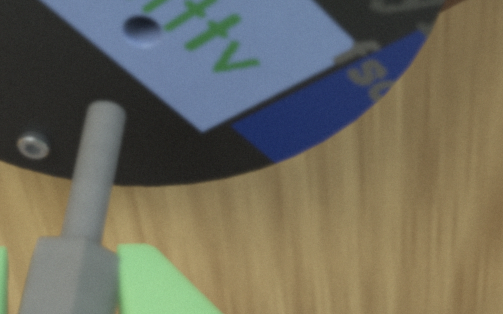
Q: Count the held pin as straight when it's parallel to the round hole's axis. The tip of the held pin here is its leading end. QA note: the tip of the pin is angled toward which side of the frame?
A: Left
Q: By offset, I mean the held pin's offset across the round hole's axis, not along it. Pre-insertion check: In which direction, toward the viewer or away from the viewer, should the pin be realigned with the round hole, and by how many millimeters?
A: Toward the viewer, 4.4 mm
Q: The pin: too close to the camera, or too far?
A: Too far
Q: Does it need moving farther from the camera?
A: No.
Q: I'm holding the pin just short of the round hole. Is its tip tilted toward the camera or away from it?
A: Toward the camera.
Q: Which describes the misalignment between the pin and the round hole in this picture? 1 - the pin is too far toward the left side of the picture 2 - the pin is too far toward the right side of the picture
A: 1
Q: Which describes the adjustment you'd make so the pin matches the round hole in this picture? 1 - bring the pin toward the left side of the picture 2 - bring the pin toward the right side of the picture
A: 2
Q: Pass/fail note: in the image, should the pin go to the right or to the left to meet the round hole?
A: To the right
